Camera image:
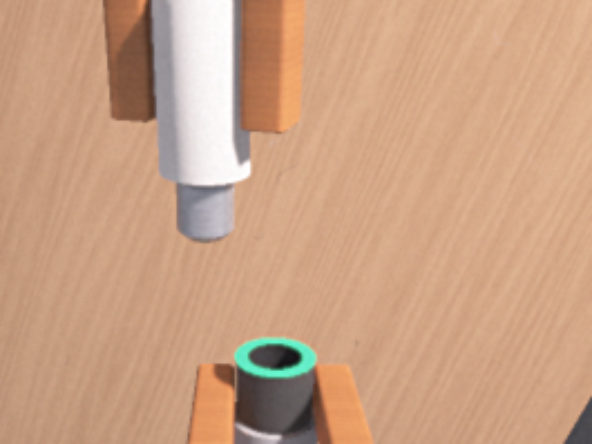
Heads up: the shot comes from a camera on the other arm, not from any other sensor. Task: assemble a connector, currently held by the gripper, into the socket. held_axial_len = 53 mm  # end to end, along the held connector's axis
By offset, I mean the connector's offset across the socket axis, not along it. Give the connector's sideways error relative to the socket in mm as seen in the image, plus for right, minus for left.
-15.3 mm
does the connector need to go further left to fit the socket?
no
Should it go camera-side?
Yes.
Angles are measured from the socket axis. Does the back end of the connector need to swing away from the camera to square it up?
Yes
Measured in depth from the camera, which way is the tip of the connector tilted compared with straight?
Away from the camera
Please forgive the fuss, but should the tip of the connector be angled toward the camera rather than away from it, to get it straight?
Yes
